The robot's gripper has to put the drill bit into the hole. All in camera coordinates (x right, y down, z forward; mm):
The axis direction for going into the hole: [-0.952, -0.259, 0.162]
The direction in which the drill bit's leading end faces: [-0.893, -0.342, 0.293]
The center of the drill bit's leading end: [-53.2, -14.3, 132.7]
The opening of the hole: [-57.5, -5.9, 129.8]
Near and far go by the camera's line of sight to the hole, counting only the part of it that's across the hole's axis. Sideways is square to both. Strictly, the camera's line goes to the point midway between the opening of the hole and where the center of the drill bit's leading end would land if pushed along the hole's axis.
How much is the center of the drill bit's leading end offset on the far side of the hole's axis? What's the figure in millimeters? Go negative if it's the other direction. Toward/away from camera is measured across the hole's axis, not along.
3
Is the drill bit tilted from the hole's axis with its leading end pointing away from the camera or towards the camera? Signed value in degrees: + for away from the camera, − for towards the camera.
8
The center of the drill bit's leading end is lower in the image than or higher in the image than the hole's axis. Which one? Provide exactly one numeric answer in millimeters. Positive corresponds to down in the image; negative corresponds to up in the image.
-9
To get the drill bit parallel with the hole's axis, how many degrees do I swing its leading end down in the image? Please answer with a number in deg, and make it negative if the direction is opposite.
6
